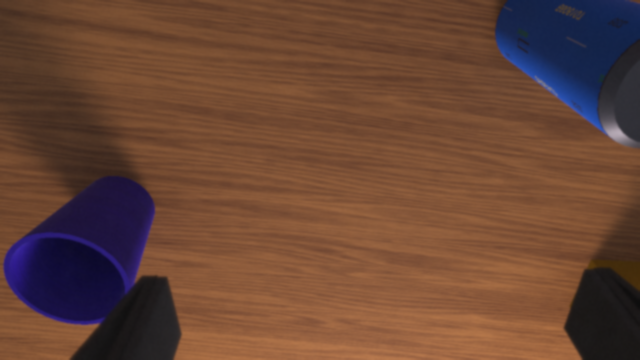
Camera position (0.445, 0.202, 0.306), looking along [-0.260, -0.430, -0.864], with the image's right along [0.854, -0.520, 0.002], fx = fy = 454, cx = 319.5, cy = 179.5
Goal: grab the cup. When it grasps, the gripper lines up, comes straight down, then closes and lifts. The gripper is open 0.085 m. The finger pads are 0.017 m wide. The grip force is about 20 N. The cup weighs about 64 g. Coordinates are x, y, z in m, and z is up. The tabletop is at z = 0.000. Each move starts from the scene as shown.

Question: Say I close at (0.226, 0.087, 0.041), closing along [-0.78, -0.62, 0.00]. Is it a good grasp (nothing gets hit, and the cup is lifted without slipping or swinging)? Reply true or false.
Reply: false

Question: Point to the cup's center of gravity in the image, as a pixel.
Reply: (99, 236)

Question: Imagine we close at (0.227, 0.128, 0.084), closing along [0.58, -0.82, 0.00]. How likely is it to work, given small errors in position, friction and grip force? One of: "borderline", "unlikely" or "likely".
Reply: borderline

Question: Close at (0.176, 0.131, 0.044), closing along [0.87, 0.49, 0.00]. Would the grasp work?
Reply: No.

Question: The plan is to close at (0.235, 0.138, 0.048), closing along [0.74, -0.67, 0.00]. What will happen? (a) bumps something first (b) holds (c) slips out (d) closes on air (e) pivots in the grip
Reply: c

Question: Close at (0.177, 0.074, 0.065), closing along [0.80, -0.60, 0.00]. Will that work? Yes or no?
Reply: No
